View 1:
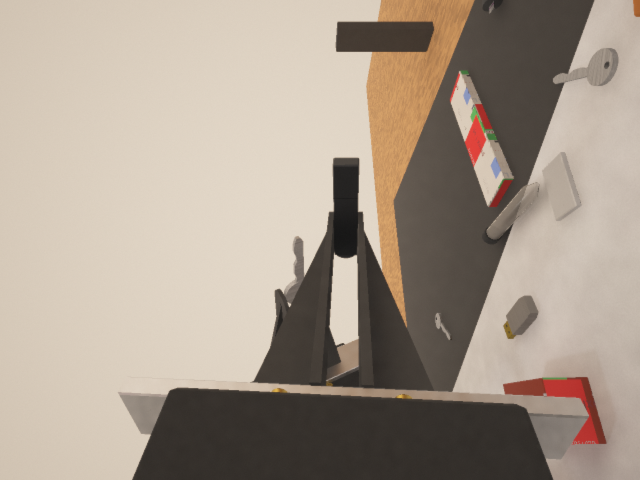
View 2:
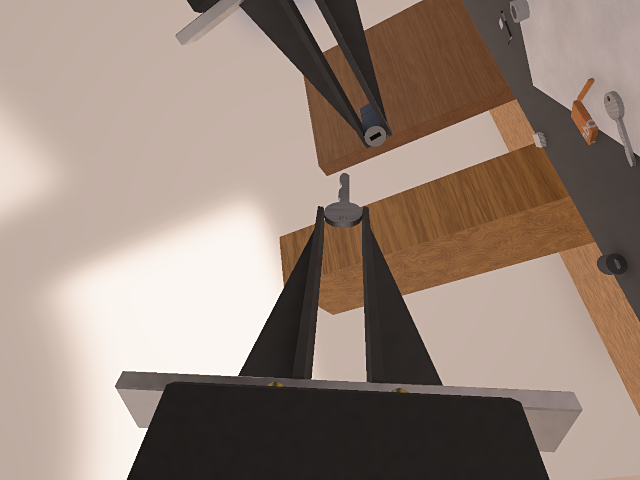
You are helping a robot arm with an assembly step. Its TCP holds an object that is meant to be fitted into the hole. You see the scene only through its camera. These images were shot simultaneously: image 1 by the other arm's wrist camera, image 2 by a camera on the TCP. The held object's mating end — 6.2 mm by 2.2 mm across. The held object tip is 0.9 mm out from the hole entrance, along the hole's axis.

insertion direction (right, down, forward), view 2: [0.05, -0.55, 0.83]

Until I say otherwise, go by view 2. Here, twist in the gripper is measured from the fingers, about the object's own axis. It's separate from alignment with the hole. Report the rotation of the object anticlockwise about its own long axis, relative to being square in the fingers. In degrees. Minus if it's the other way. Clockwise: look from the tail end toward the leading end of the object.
0.0

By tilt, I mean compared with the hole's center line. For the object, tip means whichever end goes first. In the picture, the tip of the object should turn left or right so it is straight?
left

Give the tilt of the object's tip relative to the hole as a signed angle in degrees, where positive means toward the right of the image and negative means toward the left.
+1.8°
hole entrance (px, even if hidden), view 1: (345, 250)

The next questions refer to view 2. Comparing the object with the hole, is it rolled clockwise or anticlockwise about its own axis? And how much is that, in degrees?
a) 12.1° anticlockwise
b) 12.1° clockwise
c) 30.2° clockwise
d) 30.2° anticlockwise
c

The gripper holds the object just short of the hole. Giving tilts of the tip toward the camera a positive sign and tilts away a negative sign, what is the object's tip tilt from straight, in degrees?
+1.9°

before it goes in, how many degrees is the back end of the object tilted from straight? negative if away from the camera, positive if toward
-1.9°
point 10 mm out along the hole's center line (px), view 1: (345, 264)
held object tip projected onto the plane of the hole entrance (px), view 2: (344, 173)
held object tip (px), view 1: (297, 237)
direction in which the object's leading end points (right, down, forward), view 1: [-0.01, -0.77, -0.64]
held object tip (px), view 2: (344, 174)
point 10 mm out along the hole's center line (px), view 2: (376, 143)
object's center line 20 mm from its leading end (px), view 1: (298, 263)

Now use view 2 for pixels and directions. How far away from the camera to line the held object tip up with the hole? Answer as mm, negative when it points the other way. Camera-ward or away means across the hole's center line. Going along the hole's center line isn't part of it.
-20.5
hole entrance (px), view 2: (375, 136)
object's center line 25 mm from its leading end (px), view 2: (343, 195)
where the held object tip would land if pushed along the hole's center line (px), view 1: (297, 236)

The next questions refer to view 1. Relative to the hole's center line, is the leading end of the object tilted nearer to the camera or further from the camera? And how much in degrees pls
1.3° nearer
